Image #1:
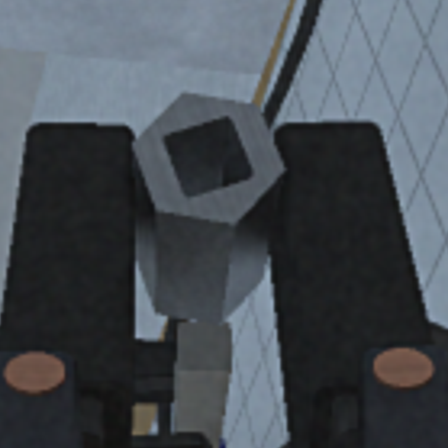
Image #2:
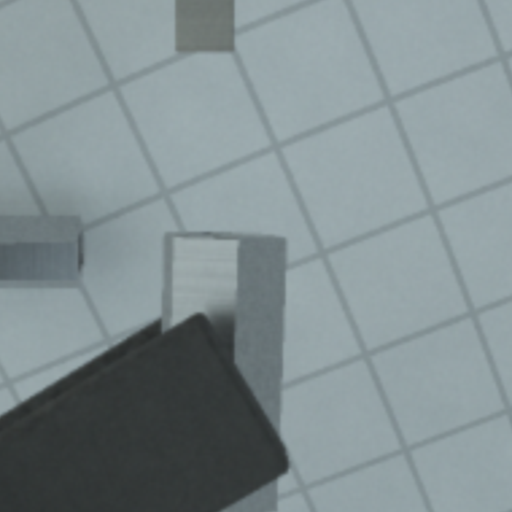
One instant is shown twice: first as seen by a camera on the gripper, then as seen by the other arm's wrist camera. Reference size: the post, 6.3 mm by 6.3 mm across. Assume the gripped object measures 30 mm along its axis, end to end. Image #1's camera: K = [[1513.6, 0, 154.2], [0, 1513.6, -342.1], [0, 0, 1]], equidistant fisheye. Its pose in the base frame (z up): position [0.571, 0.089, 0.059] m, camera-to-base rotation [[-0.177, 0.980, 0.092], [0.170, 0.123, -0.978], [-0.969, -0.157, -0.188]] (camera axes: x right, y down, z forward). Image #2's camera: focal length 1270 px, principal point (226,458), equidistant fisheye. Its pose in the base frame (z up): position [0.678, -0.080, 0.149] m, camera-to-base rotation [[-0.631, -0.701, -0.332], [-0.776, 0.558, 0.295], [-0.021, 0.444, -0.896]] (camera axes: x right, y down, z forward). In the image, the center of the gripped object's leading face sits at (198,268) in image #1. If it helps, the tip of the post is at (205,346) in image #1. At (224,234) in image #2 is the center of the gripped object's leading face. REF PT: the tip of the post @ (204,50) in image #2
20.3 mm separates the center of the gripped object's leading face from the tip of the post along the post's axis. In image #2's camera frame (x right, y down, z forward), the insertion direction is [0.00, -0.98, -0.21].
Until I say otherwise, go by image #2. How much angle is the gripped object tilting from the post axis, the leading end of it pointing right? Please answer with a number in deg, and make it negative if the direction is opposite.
2
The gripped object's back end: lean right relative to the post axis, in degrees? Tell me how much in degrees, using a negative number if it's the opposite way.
-2
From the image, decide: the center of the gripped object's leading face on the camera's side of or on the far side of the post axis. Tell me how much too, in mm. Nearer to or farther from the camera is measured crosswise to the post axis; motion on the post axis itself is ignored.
Camera's side, 1.3 mm
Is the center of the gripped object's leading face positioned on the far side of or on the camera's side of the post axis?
Camera's side
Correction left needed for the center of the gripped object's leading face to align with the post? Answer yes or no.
Yes
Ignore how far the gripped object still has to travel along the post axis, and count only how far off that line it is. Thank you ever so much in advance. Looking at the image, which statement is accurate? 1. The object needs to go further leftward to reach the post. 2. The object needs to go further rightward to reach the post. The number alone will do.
1
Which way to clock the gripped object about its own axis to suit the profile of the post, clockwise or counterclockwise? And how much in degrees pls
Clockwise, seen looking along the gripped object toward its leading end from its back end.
Clockwise, 19°
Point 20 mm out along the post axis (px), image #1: (210,288)
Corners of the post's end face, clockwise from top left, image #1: (178,322), (231,321), (232,370), (178,371)
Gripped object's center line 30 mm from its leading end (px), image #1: (208,158)
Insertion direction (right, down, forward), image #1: [0.00, 0.70, 0.71]
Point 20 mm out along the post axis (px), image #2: (204,230)
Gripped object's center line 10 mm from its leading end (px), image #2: (221,325)
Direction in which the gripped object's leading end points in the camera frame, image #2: [0.03, -0.98, -0.21]
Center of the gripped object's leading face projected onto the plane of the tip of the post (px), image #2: (224,48)
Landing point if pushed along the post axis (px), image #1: (194,329)
